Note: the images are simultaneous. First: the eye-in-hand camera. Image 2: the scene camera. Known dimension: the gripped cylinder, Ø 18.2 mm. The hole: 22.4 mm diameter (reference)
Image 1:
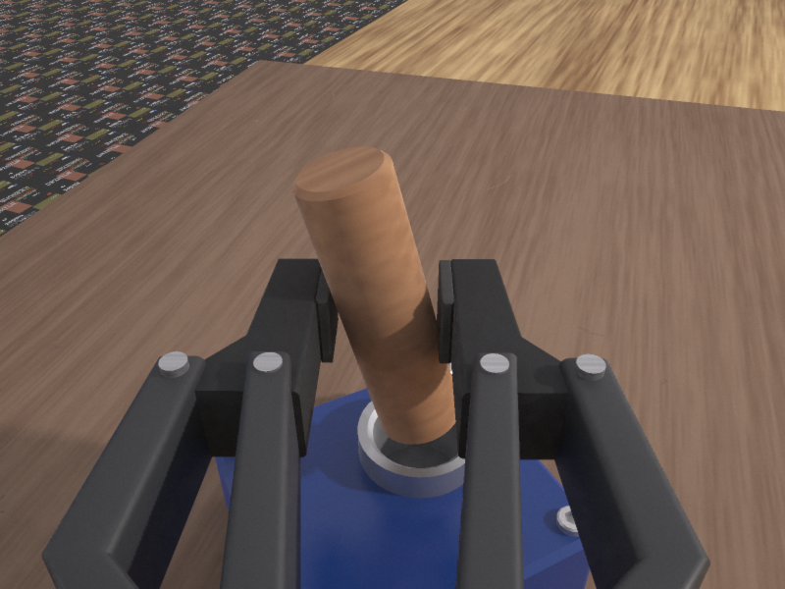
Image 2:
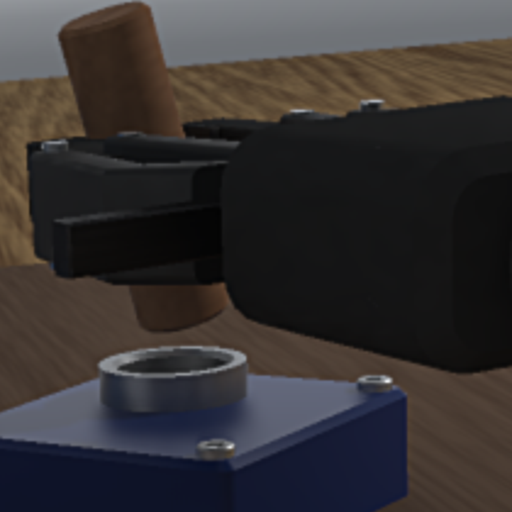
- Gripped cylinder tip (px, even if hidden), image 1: [421, 416]
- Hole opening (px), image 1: [419, 427]
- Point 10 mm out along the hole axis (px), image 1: [419, 397]
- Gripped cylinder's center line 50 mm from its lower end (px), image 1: [359, 229]
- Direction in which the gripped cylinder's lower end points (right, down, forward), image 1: [0.25, 0.79, 0.56]
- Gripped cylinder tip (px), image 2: [184, 317]
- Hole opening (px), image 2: [172, 361]
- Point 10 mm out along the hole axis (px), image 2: [170, 312]
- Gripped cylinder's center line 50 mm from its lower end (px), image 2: [119, 78]
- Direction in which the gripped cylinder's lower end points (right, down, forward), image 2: [0.32, 0.90, 0.31]
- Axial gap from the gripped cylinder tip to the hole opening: 0.97 cm
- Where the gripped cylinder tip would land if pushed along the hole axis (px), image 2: [186, 365]
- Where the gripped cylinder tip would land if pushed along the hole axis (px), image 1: [420, 445]
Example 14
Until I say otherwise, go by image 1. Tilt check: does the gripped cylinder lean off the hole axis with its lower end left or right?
Right
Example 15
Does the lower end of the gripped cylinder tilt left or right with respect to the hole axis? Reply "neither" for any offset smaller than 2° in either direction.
Right
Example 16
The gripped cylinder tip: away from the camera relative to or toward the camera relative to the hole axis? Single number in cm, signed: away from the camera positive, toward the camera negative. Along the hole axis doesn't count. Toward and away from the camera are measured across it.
-0.56
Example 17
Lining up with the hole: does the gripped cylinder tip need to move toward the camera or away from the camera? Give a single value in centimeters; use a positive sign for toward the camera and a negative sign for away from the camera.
-0.56
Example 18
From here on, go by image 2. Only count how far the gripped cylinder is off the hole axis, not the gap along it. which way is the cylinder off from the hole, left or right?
right
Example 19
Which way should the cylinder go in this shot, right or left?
It should go left.
